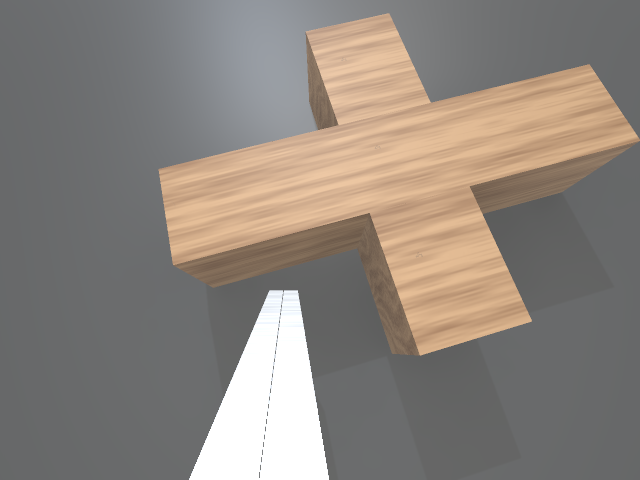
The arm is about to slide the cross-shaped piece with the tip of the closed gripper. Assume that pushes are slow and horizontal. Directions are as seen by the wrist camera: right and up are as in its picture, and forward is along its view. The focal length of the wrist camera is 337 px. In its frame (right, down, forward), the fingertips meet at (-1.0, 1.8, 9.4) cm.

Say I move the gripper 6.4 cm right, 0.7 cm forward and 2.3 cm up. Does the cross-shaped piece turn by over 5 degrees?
Yes
